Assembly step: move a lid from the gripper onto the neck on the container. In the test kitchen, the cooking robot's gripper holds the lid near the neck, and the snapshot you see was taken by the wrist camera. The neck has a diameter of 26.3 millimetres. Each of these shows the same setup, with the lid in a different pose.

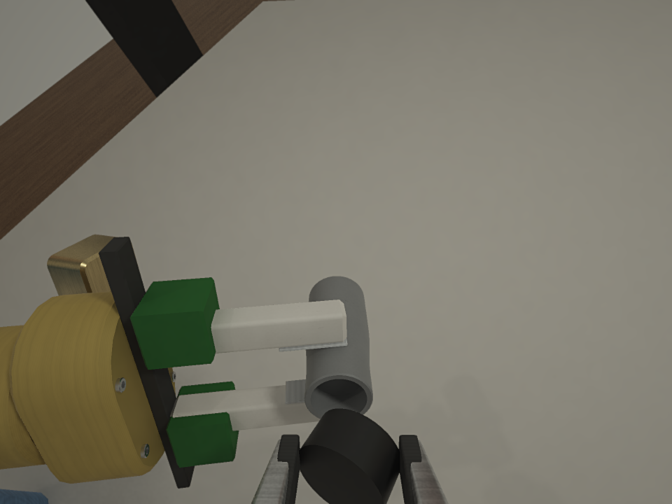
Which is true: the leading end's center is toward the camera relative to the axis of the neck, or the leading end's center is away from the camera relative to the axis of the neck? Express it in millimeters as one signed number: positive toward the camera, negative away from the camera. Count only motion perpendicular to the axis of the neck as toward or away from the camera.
-2.1
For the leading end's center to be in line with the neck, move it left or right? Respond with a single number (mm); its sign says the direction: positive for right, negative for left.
-6.8
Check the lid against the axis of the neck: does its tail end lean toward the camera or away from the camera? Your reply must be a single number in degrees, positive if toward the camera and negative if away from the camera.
-1
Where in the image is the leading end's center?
(359, 443)
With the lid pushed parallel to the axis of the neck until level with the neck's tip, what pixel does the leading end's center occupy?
(356, 403)
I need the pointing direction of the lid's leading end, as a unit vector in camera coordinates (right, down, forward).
[0.48, -0.43, 0.76]

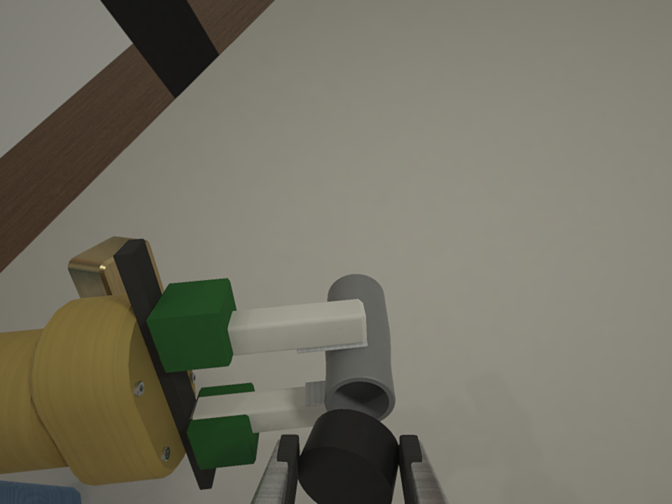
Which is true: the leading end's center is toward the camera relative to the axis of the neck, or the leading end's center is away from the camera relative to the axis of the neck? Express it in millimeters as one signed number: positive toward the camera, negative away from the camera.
-4.9
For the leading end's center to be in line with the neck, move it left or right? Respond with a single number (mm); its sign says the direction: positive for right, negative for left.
+2.0
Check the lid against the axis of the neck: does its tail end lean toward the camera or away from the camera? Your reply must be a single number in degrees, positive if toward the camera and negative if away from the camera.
+4
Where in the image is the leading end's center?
(355, 443)
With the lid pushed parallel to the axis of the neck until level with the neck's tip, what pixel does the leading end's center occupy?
(354, 412)
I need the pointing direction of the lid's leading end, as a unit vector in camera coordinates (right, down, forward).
[0.29, -0.38, 0.88]

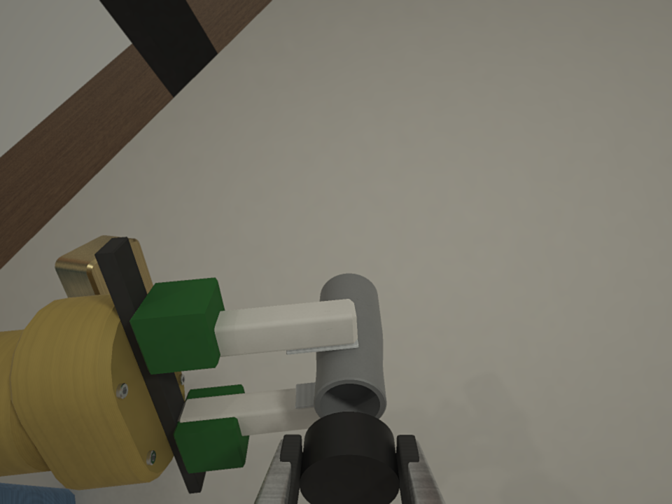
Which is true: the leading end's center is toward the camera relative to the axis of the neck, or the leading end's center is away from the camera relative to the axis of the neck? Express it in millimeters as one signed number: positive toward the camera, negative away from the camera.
-6.9
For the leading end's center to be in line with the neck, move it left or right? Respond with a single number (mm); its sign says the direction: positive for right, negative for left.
+0.4
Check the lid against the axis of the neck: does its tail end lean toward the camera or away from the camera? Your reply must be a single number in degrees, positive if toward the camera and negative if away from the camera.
0
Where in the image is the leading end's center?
(349, 442)
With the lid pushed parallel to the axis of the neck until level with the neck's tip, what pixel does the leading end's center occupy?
(348, 418)
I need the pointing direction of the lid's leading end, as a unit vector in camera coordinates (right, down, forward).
[0.02, -0.46, 0.89]

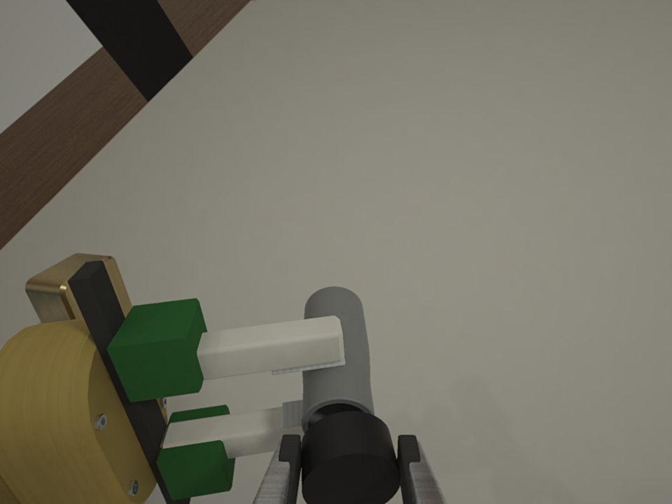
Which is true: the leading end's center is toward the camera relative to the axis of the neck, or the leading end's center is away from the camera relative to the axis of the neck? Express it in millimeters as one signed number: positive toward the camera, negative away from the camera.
-2.6
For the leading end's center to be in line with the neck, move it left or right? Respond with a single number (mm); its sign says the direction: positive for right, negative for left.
-2.3
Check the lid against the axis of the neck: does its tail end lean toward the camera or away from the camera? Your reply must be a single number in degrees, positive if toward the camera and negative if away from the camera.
0
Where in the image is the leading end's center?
(346, 442)
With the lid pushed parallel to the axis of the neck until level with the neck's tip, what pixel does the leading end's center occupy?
(345, 429)
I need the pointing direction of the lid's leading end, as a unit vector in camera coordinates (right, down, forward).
[-0.11, -0.45, 0.89]

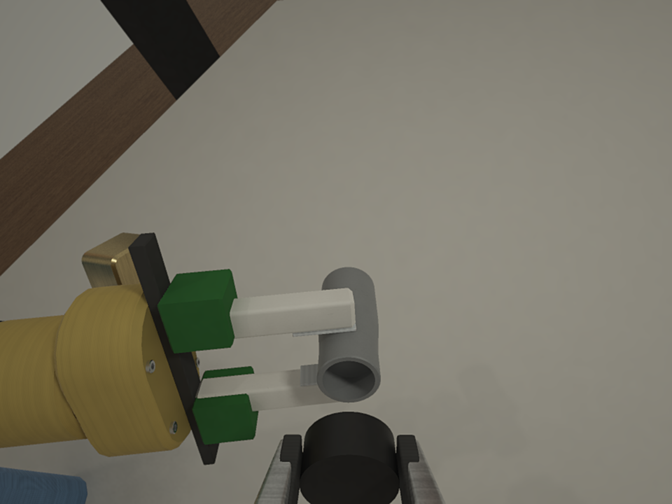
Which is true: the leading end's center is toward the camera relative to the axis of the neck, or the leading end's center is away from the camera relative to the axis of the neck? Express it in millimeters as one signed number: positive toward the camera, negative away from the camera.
0.0
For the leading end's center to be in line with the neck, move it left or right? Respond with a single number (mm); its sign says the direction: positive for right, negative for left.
0.0
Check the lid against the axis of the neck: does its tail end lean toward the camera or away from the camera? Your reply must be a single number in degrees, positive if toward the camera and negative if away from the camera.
0
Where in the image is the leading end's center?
(349, 442)
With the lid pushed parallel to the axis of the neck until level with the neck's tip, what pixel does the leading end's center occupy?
(348, 380)
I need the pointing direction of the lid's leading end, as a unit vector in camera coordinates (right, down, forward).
[0.02, -0.46, 0.89]

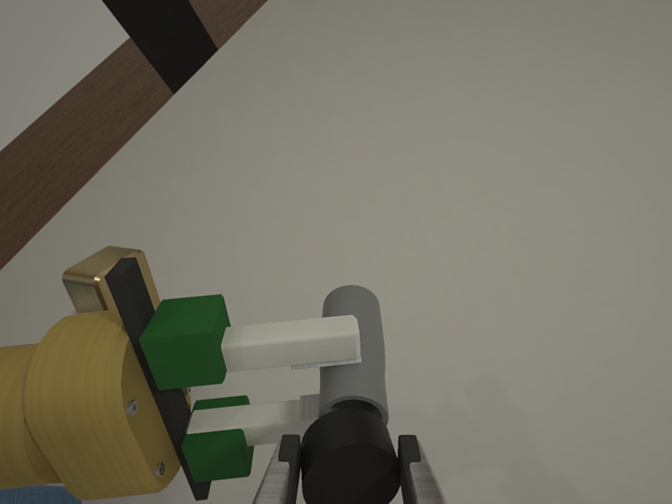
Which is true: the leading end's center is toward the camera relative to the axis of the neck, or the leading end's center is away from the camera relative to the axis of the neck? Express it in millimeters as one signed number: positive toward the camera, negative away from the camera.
+0.5
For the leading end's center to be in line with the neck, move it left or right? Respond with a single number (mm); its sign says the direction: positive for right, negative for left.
+2.8
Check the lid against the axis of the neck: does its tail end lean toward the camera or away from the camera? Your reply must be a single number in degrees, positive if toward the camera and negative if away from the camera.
+10
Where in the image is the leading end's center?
(345, 444)
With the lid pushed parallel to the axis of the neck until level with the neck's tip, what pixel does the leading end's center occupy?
(345, 418)
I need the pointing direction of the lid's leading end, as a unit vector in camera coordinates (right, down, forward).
[-0.13, -0.31, 0.94]

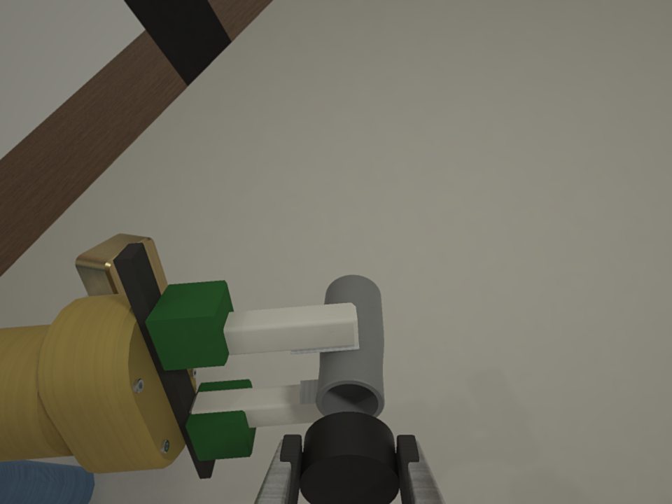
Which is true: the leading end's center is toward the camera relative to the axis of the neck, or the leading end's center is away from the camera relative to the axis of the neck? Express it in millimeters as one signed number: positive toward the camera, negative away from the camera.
-0.1
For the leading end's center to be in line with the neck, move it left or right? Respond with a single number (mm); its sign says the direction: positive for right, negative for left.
-0.1
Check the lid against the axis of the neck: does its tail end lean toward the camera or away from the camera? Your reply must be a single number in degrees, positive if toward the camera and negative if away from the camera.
+2
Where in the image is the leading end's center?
(349, 442)
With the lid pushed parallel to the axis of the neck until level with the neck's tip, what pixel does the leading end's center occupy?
(350, 404)
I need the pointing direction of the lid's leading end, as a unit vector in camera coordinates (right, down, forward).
[0.02, -0.46, 0.89]

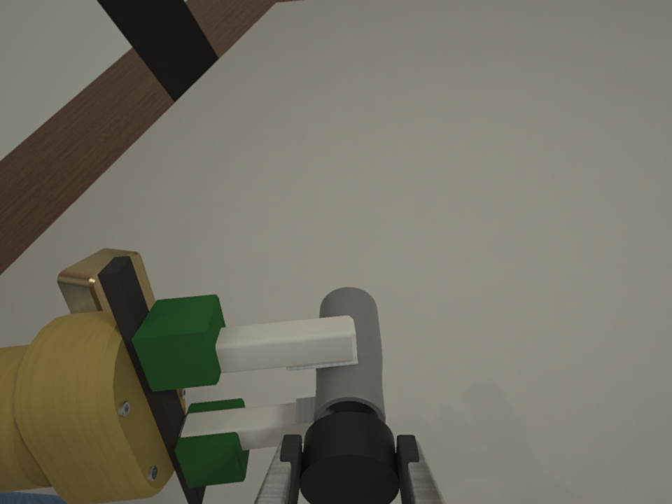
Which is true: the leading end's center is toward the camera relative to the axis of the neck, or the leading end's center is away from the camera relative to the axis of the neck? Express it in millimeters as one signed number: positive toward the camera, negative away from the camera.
-0.4
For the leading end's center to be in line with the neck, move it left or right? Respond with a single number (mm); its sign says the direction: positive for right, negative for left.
+0.2
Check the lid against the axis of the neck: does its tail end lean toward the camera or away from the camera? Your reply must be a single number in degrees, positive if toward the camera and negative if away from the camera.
0
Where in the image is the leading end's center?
(349, 442)
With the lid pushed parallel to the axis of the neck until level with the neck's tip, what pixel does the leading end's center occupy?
(349, 422)
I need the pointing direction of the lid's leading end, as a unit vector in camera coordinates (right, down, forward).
[0.02, -0.46, 0.89]
